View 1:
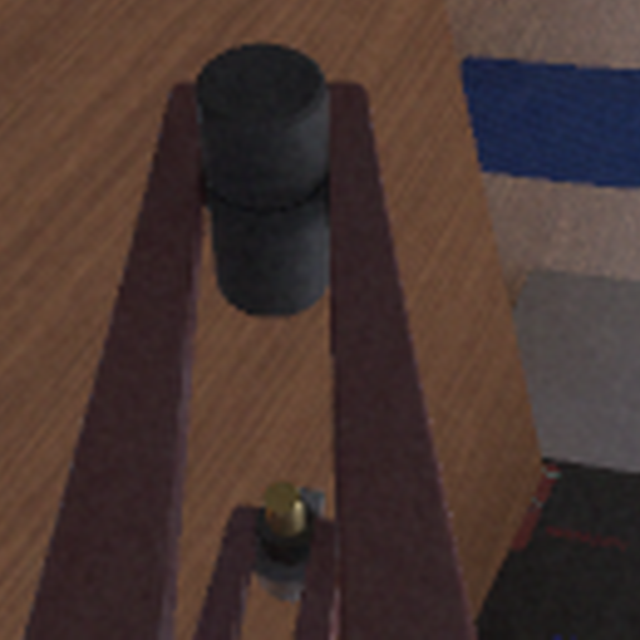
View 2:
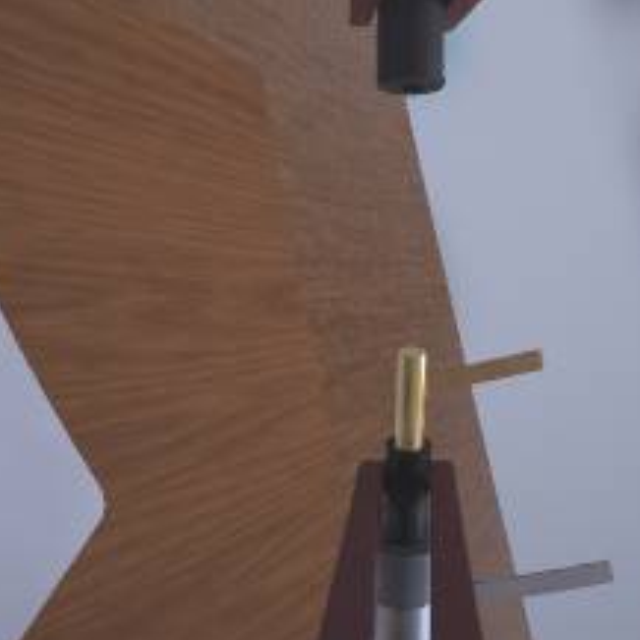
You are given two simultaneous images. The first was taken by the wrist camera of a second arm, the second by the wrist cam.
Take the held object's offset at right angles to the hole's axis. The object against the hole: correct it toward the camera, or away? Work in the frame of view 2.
away
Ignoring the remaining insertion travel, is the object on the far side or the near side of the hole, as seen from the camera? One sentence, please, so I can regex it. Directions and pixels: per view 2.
It is on the near side.
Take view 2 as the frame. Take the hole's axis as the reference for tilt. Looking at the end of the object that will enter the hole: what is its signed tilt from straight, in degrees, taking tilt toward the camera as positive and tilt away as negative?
15°
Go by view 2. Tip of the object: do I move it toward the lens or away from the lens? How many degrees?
Away from the lens, 15°
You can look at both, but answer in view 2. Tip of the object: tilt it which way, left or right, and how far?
3° to the left
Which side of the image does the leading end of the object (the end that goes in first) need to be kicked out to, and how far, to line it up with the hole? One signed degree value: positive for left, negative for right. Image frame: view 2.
3°
